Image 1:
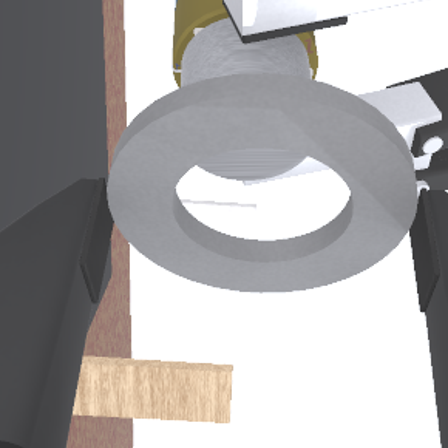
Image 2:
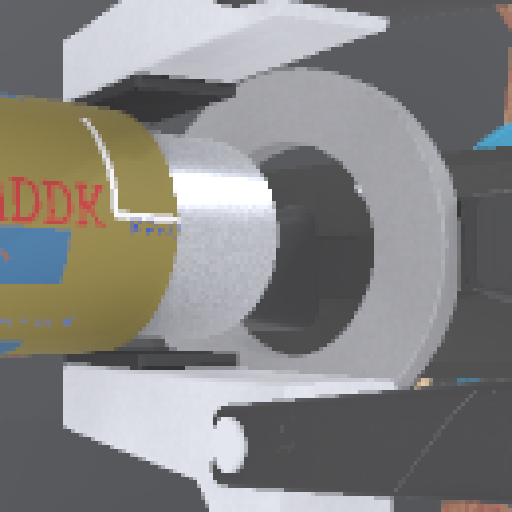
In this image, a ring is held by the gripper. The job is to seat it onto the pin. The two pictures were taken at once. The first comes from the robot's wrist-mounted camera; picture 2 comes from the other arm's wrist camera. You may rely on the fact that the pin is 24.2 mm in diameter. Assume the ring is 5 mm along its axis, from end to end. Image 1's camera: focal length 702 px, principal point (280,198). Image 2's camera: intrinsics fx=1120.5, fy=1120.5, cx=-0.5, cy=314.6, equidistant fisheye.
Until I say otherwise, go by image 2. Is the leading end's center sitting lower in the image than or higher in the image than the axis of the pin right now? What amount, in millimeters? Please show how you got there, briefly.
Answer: Leading end at (282,249), pin at (202,238)
Gap along the axis ≈ 13.1 mm
Pushed straight on, it lands at (214,245)
Its miss has a component of 6.2 px down in the image
Scale that way ≈ 8.12 px/mm
Offset = 6.2 / 8.12 = 0.8 mm
Final answer: lower, 0.8 mm
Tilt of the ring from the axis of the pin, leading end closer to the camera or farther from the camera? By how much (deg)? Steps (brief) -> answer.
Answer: Leading end at (282,249)
10 mm back along its center line: (323,252)
If it were straight, that would be at (327,253)
The difference has a component of 4.0 px farther from the camera
At about 5.71 px/mm, that's 4.0 / 5.71 = 0.7 mm
Its tail end leans asin(0.7 / 10) = 4° that way, so its leading end points closer to the camera
Final answer: closer, 4 degrees
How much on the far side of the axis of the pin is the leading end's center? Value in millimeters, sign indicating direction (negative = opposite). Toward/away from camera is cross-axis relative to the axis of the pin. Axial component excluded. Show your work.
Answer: Image 2: leading end at (282,249), pin at (202,238)
Image 1: leading end at (263,187), pin at (248,134)
Let g be the gap along the axis, d the offset away from image 2's camera, and s the offset downward in image 2
s ≈ 0.8 mm
In image 2 it looks 10.6 mm out along the axis: 0.69 g - 0.72 d = 10.6
In image 1 it looks 2.0 mm across the axis (right is positive): -1.0 d - 0.07 s = 2.0
Solving: g = 13.2 mm, d = -2.1 mm
Final answer: -2.1
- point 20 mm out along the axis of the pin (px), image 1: (252,225)
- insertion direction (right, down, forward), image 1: [-0.06, -0.77, 0.64]
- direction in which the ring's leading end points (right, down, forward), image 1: [0.01, -0.77, 0.64]
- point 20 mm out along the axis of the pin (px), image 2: (302,245)
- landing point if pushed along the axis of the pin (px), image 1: (259,130)
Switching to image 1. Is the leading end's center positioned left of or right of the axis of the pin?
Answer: right
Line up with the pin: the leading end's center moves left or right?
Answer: left
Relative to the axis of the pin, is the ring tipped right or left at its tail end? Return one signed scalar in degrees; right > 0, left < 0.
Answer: -4
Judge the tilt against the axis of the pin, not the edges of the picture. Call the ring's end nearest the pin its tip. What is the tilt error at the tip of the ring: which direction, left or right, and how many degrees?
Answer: Right, 4°
